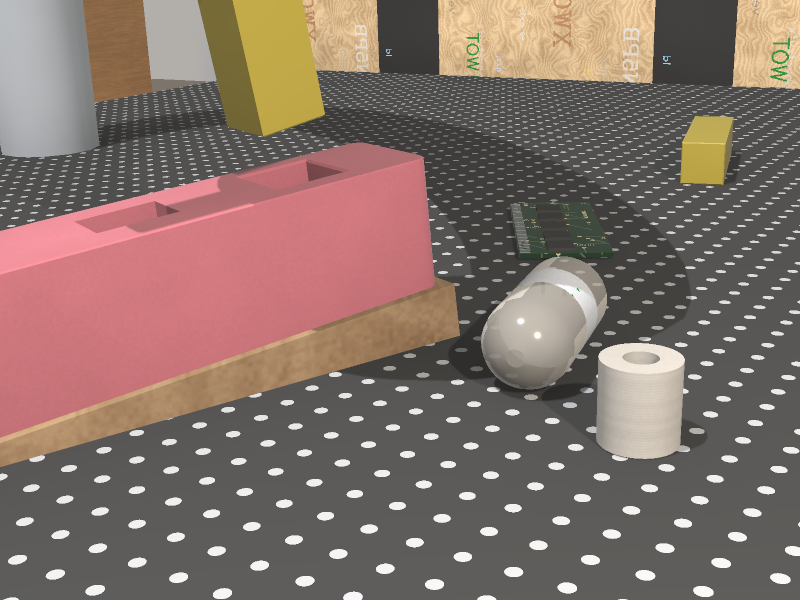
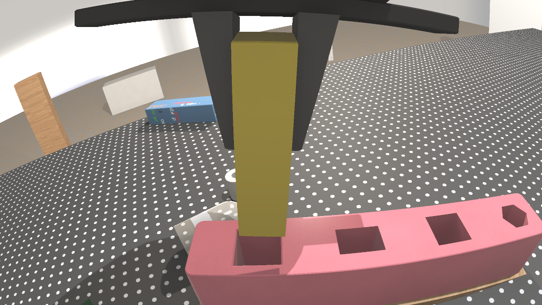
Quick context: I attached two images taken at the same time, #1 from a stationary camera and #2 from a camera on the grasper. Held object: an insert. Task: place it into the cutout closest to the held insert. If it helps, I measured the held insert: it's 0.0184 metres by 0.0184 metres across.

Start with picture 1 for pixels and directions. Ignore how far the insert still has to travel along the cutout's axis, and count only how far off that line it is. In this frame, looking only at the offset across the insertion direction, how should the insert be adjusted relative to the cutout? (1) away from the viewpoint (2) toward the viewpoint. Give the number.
1
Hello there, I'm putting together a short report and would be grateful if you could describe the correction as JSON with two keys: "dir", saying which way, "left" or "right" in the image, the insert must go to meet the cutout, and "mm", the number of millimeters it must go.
{"dir": "right", "mm": 2.3}
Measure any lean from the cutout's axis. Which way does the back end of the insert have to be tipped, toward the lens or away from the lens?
Away from the lens
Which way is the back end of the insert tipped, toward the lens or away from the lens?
Toward the lens
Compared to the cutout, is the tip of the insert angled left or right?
Right.
